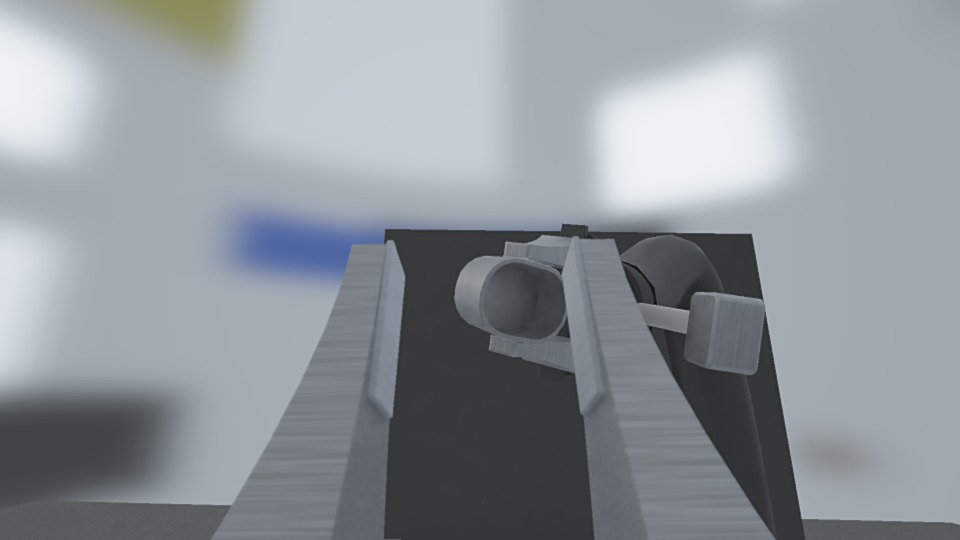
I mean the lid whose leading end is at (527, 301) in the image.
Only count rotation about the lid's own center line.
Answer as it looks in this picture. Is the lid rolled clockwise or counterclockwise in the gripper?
Clockwise
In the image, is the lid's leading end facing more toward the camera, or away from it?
Toward
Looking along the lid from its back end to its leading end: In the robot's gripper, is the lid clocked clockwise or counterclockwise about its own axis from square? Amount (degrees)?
5 degrees counterclockwise
